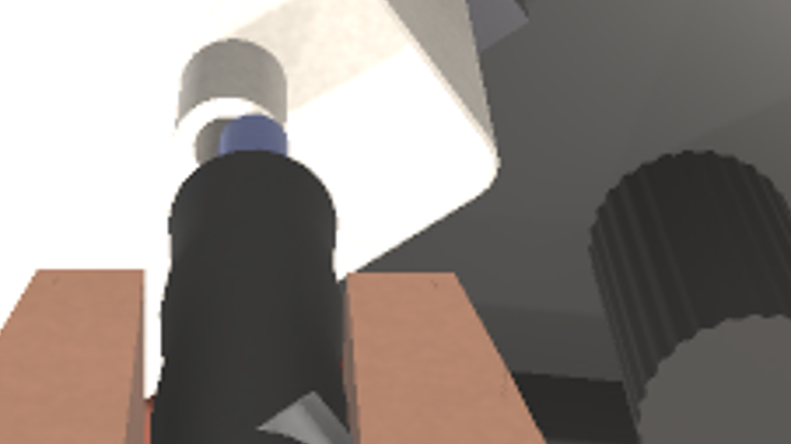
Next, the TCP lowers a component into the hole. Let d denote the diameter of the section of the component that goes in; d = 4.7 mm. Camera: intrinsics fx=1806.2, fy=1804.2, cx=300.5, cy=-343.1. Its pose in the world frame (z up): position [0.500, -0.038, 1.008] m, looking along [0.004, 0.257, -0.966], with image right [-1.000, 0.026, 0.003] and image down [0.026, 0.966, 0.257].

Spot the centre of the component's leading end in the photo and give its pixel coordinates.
(253, 142)
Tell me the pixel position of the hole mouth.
(229, 148)
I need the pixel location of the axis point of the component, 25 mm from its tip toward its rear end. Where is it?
(251, 377)
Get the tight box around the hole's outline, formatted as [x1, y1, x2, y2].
[193, 116, 265, 180]
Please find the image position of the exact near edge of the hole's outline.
(231, 116)
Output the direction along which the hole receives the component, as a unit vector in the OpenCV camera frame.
[0.00, -0.26, 0.97]
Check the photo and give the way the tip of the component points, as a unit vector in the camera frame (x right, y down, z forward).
[-0.02, -0.26, 0.97]
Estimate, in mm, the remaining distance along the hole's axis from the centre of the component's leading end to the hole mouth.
1.8 mm
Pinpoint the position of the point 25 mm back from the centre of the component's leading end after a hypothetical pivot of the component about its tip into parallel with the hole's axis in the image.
(244, 376)
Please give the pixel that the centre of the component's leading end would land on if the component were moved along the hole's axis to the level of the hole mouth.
(254, 129)
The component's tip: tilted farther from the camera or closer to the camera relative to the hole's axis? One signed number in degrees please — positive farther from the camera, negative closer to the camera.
0
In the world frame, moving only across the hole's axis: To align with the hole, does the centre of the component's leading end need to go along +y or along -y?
+y
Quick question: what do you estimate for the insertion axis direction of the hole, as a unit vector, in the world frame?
[0.00, 0.00, -1.00]
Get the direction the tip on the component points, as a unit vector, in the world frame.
[0.02, 0.00, -1.00]
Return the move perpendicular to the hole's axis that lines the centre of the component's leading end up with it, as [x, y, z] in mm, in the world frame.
[1.8, 1.5, 0.0]
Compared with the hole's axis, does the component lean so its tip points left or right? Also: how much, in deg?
left, 1 degree
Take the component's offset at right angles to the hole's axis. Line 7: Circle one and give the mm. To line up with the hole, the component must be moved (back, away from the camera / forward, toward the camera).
Back, away from the camera, 1.6 mm
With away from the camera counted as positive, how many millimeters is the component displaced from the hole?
-1.6 mm
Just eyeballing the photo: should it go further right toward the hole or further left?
It should go further left.
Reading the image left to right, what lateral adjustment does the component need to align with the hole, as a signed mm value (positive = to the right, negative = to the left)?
-1.7 mm
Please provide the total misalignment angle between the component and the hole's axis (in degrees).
1 degree
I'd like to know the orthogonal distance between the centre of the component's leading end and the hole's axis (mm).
2.3 mm
